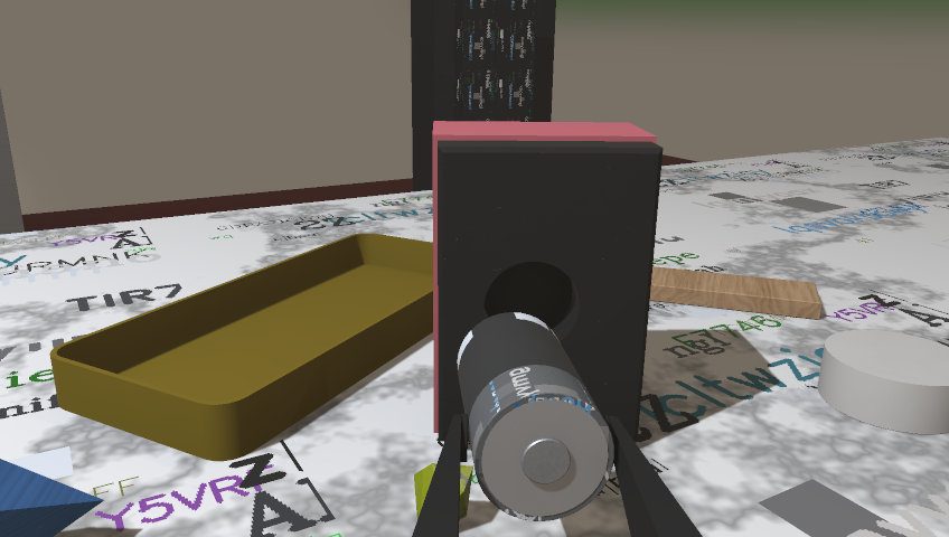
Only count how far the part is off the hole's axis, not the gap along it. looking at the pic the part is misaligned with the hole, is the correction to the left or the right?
to the right

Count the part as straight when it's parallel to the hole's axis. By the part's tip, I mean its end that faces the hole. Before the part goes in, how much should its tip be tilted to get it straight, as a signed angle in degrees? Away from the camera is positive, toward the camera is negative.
-2°

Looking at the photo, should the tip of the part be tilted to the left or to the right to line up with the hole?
To the right.
